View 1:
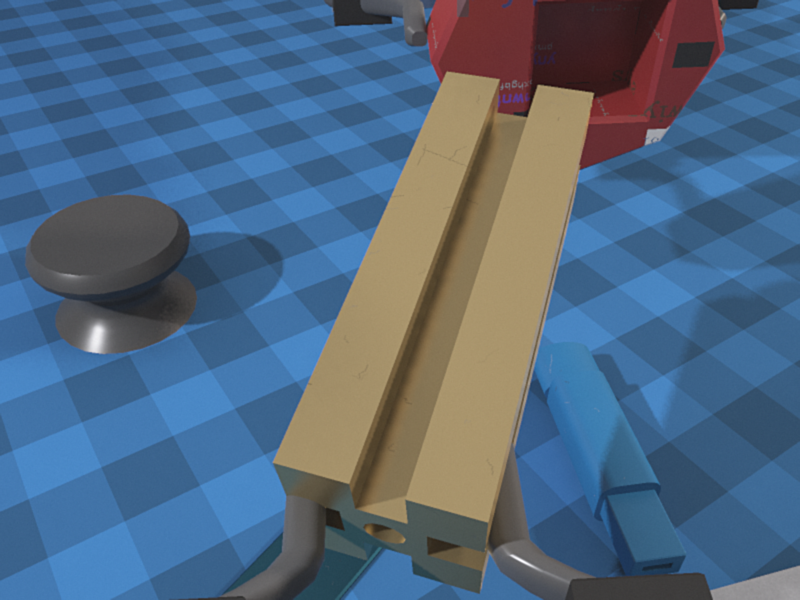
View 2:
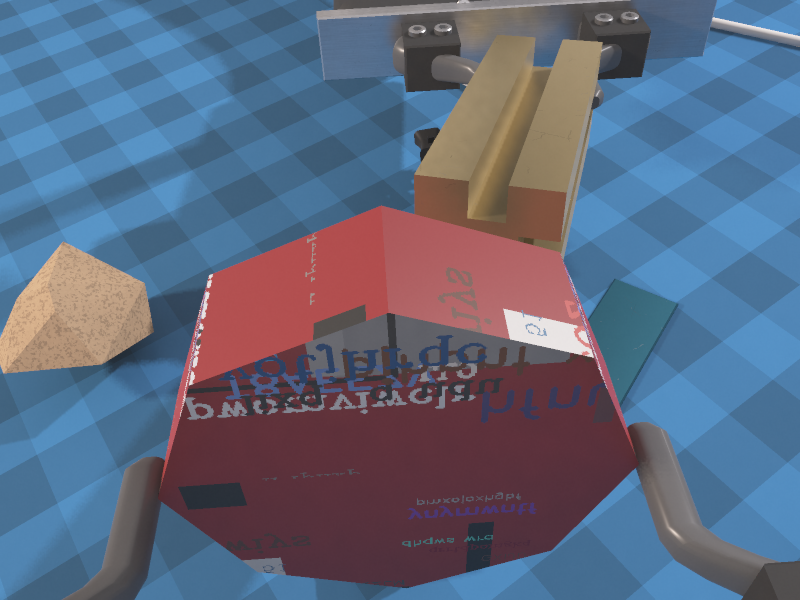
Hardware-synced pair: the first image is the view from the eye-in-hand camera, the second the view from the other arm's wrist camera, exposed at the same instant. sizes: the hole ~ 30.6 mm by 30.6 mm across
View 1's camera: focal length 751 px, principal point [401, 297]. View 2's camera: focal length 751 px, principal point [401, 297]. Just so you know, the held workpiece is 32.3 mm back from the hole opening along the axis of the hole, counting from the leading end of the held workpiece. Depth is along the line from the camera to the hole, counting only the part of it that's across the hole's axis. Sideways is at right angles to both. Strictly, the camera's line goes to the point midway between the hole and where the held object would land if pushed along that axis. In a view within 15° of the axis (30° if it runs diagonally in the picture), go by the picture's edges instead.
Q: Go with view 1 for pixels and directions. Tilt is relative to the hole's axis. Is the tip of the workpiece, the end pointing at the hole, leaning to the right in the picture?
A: Yes
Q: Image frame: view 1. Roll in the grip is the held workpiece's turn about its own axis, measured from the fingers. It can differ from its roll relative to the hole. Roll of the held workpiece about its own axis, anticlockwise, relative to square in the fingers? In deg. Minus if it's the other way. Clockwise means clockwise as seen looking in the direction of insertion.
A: 1.5
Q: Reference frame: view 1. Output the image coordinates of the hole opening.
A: [595, 65]
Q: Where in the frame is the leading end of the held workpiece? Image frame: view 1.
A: [513, 140]
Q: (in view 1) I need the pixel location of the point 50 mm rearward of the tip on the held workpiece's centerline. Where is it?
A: [454, 318]
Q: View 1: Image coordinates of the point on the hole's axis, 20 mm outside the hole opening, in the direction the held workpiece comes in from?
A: [614, 106]
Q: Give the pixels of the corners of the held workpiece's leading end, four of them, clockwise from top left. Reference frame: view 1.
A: [446, 71], [593, 93], [573, 201], [446, 179]
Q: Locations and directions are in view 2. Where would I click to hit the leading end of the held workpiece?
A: [484, 248]
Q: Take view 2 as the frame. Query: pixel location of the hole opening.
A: [367, 378]
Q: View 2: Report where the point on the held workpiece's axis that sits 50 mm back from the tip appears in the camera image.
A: [522, 146]
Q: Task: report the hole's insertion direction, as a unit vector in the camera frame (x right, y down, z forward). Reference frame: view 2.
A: [0.06, 0.70, -0.71]
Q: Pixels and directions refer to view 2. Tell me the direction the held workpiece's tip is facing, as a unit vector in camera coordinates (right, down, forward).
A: [-0.28, 0.57, -0.77]
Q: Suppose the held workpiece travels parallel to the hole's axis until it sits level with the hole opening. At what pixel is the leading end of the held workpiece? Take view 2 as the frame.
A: [510, 368]
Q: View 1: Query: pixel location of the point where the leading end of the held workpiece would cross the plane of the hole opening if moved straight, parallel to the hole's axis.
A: [495, 69]
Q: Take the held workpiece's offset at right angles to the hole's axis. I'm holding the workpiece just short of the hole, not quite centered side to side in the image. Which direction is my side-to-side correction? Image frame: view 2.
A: Leftward.
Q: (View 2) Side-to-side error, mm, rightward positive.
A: 25 mm
